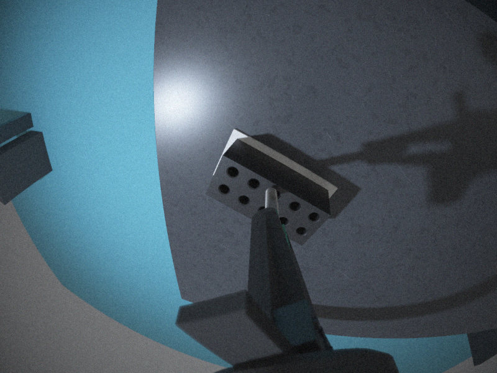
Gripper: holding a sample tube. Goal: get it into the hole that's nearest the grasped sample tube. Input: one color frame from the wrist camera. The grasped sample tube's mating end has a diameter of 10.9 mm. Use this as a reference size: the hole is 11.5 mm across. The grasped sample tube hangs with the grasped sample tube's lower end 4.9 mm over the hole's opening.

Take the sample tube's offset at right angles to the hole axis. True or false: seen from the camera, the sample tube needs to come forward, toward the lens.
False

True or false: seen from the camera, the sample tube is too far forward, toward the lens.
True

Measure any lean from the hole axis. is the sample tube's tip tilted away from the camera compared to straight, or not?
yes

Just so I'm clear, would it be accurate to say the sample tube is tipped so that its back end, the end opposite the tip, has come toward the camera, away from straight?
Yes

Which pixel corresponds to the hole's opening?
[274, 195]

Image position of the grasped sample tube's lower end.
[271, 192]

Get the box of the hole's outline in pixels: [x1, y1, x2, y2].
[269, 190, 280, 200]

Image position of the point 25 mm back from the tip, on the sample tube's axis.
[271, 202]

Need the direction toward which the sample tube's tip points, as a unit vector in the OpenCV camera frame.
[0.08, -0.34, 0.94]

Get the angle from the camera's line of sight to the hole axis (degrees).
33.8 deg

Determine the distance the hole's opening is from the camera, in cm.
23.0 cm

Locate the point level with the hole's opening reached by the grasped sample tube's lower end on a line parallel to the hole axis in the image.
[271, 189]
